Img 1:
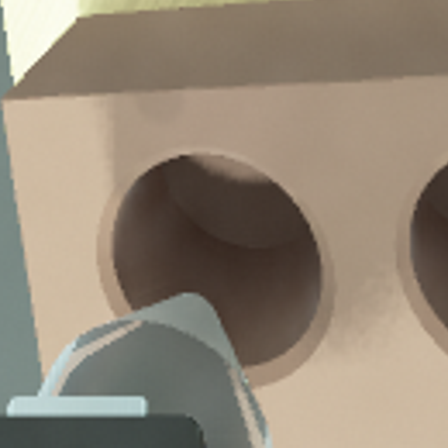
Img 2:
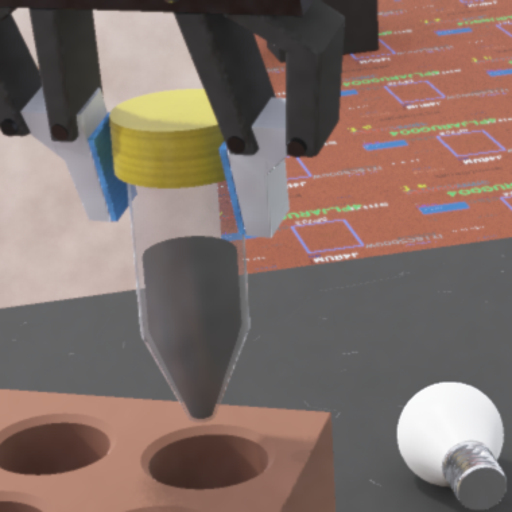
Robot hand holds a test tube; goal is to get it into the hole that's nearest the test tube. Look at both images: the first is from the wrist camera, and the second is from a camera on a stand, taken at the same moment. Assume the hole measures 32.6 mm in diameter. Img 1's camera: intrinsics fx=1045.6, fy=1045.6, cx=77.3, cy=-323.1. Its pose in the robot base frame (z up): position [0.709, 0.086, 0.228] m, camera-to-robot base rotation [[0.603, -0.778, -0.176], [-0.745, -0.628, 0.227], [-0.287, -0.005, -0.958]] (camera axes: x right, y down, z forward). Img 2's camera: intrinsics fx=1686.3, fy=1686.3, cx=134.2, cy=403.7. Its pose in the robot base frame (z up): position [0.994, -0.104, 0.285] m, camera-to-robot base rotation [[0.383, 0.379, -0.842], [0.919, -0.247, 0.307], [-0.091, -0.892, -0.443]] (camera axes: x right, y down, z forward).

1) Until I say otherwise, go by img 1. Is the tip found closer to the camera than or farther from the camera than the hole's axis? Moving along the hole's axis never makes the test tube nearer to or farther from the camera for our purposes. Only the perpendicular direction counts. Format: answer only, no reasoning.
farther
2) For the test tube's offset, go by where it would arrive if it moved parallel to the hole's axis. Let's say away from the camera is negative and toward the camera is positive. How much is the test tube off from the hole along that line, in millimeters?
-1.6 mm
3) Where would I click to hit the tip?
(192, 318)
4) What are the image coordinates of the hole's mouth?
(211, 267)
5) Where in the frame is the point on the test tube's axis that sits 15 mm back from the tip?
(171, 385)
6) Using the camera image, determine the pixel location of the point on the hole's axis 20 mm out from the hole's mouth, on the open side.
(187, 347)
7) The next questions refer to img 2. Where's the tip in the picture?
(201, 416)
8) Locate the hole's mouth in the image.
(207, 455)
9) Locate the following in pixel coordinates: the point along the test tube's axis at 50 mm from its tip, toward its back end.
(188, 241)
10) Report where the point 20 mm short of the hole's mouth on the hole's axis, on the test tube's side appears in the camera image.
(202, 389)
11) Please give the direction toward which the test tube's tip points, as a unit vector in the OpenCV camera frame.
[0.08, 0.89, 0.45]
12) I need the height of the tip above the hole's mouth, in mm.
11.3 mm
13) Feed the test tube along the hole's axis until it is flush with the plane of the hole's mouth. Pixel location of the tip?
(204, 453)
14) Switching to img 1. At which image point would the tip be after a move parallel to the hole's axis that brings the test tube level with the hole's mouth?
(206, 275)
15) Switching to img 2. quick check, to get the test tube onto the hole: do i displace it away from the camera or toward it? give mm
toward the camera, 1.4 mm
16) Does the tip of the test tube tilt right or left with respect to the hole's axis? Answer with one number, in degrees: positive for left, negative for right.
0.4
